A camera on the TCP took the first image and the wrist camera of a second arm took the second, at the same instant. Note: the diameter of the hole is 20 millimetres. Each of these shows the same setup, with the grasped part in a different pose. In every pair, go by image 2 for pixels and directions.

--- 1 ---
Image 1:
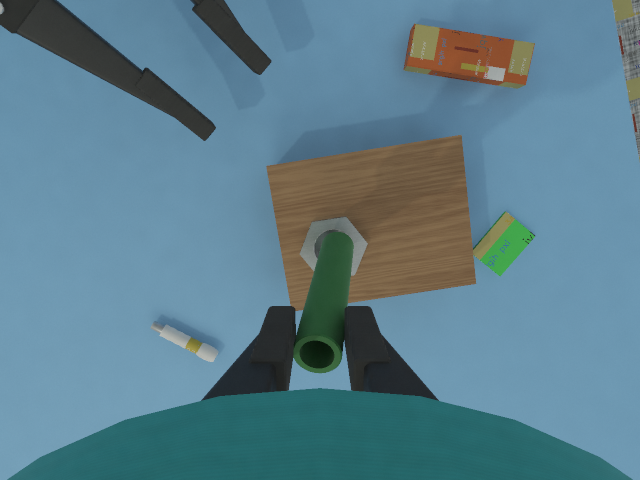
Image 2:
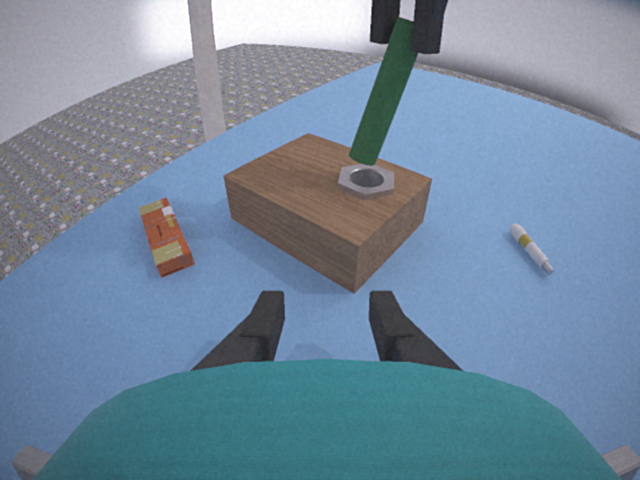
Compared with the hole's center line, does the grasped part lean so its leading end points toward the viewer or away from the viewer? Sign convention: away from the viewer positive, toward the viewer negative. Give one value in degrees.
-7

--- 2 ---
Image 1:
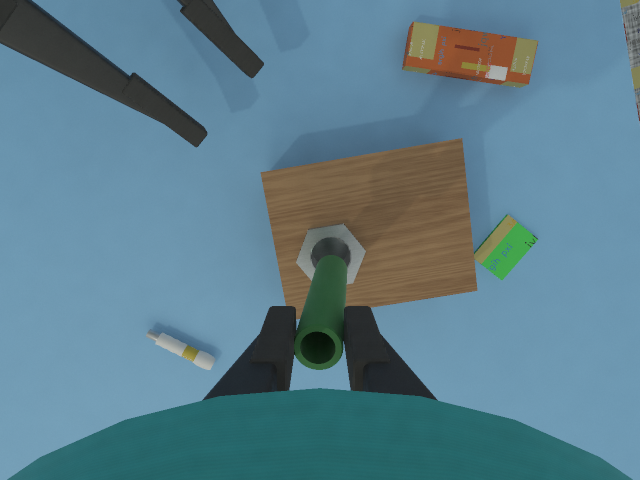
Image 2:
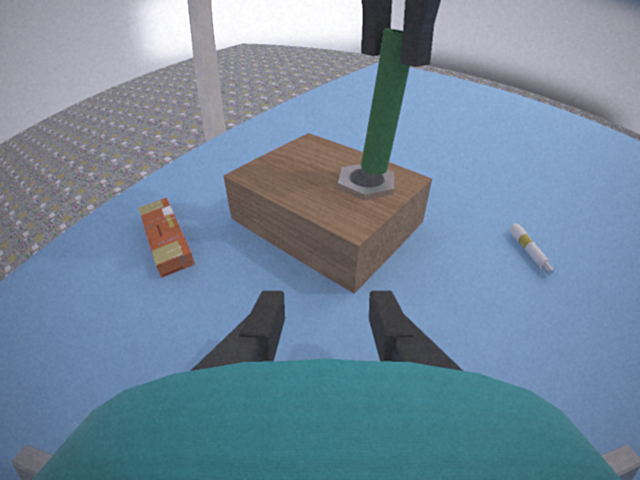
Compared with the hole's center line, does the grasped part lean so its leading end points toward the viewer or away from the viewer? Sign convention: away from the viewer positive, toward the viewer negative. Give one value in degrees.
1

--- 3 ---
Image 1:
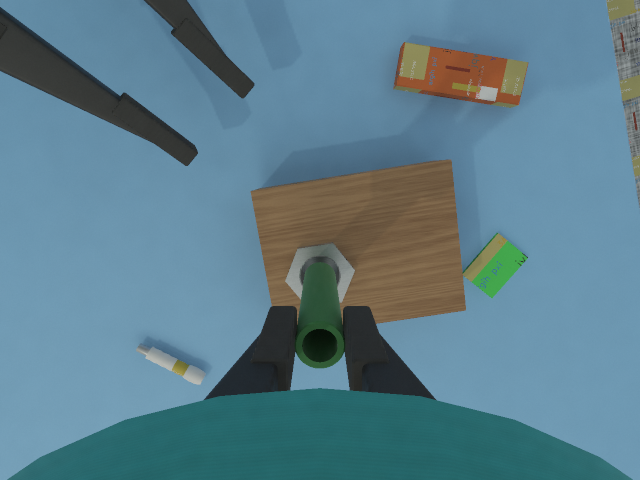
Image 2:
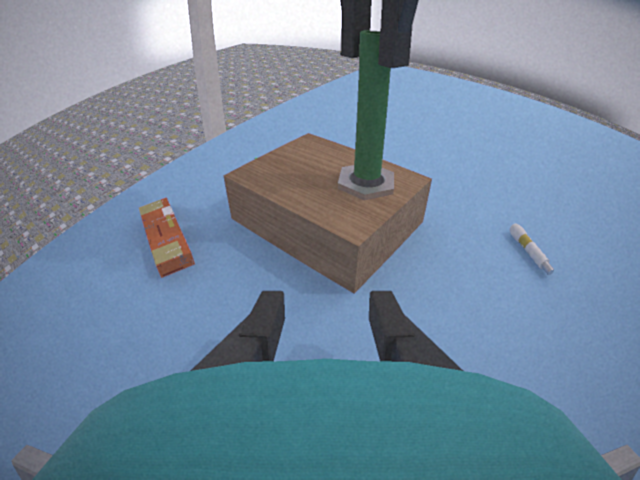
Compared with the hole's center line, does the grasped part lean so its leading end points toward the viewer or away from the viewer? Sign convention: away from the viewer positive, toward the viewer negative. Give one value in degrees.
0

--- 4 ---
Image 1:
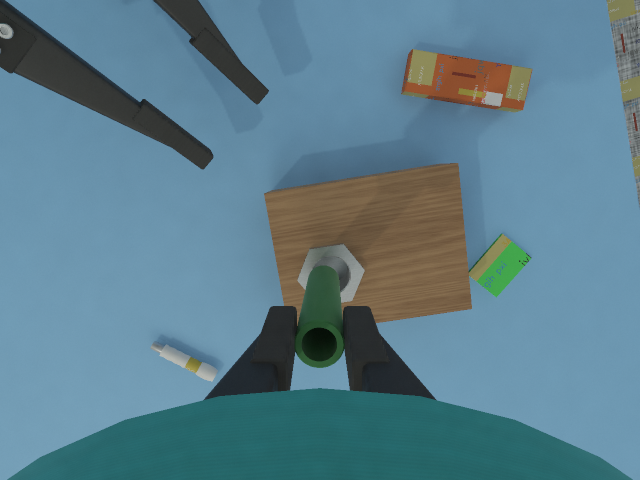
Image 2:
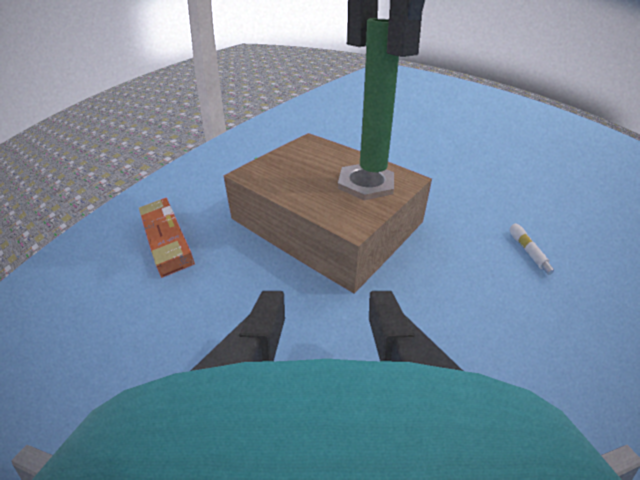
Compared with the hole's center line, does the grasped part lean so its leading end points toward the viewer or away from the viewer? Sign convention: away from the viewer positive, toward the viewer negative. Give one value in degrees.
2

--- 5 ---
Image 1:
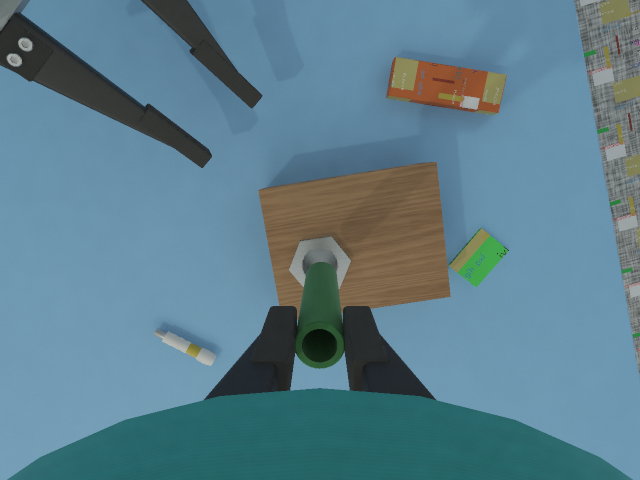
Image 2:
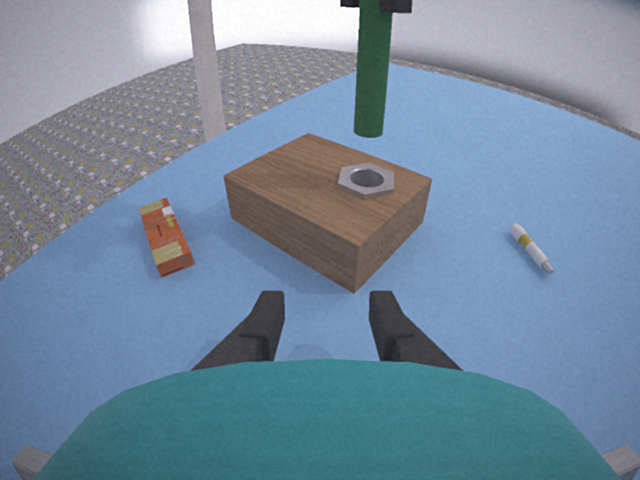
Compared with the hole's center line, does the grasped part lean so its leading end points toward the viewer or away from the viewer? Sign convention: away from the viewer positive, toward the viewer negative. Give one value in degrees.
0

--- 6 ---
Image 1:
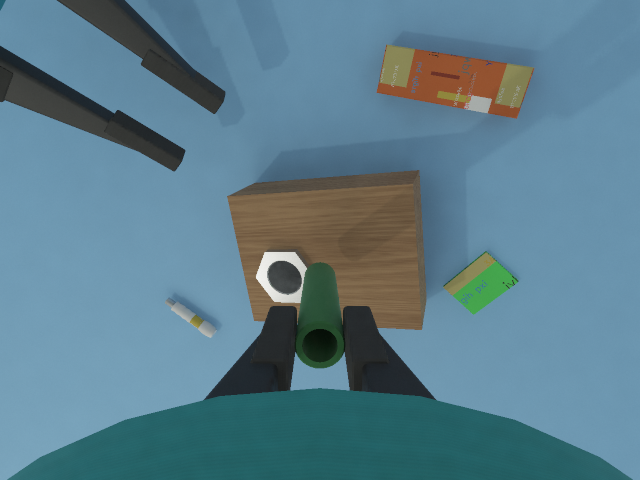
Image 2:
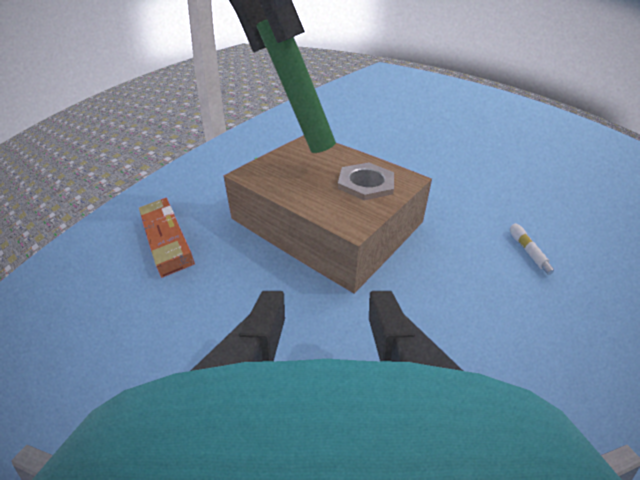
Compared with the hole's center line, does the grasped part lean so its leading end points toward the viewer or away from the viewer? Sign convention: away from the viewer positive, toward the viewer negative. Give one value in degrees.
-4
